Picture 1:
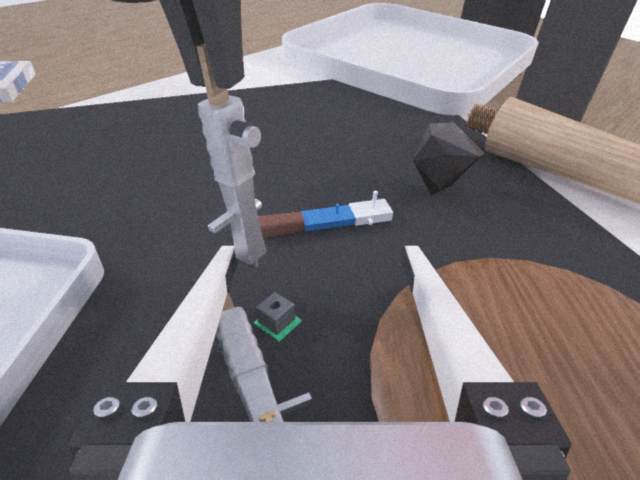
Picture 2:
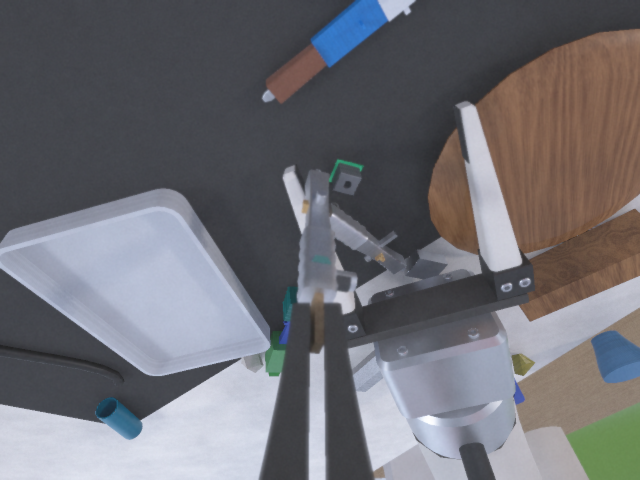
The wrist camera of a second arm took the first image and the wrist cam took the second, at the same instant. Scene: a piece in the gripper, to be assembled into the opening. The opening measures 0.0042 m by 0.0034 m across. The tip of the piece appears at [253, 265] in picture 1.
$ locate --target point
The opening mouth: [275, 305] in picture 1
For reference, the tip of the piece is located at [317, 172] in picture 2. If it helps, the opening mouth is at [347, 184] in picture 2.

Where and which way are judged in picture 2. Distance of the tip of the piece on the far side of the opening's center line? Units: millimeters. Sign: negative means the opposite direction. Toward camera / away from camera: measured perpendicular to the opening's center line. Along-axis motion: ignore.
-12.3

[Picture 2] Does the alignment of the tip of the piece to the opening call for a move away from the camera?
yes

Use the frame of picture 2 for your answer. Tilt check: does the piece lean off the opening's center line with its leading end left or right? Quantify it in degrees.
right, 2.4 degrees

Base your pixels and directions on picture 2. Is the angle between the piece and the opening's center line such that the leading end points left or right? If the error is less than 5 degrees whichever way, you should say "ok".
ok

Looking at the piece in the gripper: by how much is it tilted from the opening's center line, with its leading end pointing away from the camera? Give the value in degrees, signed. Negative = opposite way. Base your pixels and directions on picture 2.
-0.6

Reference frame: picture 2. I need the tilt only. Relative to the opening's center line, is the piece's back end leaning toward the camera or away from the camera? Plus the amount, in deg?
away, 0.6 degrees

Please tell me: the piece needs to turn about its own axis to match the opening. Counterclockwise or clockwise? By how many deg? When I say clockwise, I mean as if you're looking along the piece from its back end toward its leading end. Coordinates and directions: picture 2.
Hard to tell from this view: probably between 22.0 degrees clockwise and 8.0 degrees counterclockwise. A closer look or another angle would help.
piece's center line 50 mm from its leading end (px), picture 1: [228, 147]
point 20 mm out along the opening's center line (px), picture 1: [270, 264]
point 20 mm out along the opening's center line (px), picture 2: [351, 212]
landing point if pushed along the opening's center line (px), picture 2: [316, 164]
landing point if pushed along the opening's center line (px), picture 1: [255, 277]

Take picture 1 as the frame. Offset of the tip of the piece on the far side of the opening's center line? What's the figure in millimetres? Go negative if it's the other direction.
16.3

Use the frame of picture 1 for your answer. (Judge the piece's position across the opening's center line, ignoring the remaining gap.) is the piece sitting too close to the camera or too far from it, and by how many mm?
too far from the camera, 16.3 mm

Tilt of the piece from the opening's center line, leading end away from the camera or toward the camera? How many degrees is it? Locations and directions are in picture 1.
toward, 0.5 degrees
